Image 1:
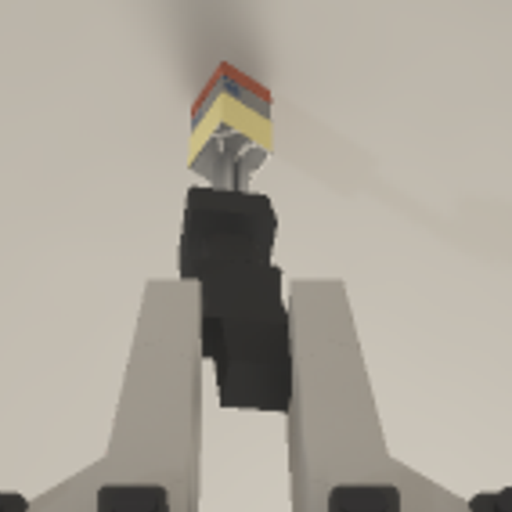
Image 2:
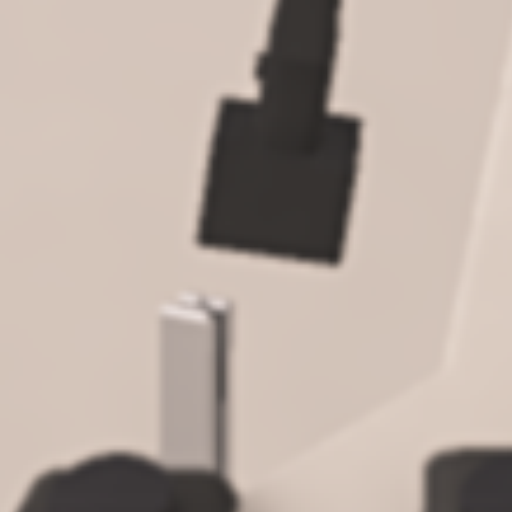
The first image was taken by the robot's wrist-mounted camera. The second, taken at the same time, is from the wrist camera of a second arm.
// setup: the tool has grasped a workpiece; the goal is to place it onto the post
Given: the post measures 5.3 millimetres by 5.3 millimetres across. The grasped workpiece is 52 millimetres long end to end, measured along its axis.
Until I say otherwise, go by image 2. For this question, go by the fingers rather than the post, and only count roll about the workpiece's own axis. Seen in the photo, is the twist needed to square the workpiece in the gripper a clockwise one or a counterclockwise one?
It's a counterclockwise twist.
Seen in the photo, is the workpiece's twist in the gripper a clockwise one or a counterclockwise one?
It's a clockwise twist.
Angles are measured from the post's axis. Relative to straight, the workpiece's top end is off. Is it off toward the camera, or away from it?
toward
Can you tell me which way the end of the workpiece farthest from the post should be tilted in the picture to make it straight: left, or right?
Left
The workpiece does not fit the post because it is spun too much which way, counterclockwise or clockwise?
counterclockwise
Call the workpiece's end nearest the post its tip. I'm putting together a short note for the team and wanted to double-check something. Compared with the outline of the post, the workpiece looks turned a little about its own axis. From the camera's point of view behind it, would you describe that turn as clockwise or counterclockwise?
Counterclockwise
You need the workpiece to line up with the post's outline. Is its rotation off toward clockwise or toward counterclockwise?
It's off toward counterclockwise.
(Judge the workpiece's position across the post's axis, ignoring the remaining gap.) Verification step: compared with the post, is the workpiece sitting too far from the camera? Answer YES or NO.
YES
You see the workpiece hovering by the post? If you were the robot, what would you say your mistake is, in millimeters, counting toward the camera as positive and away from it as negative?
-1.5 mm
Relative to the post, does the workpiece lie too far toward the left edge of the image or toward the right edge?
It lies too far toward the right edge.
